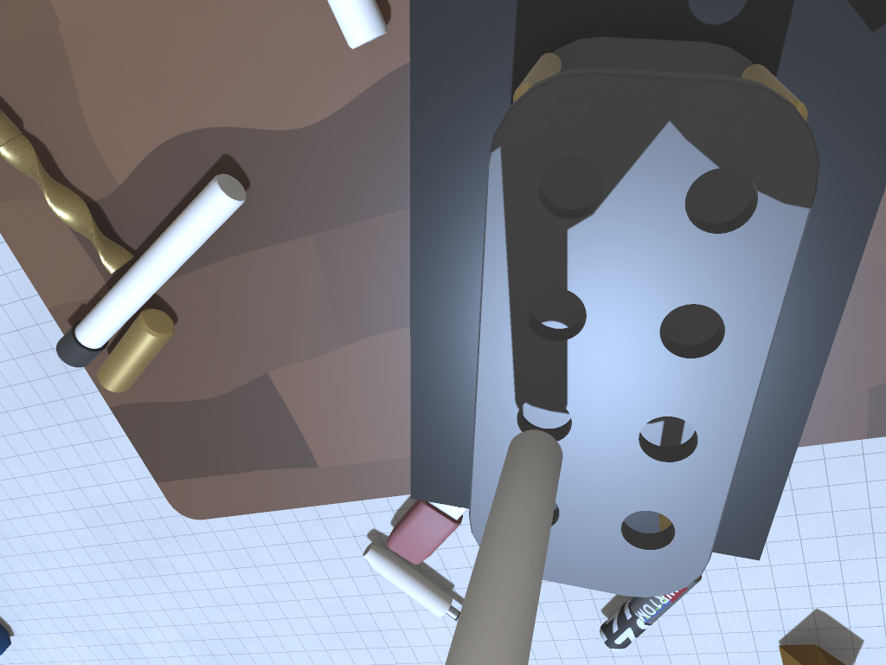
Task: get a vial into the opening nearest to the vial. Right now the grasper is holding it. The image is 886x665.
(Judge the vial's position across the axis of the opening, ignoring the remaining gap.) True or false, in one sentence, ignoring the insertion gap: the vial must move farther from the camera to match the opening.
False, it must not move farther from the camera.
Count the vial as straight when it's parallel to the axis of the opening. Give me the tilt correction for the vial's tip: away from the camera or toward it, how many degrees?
Toward the camera, 4°
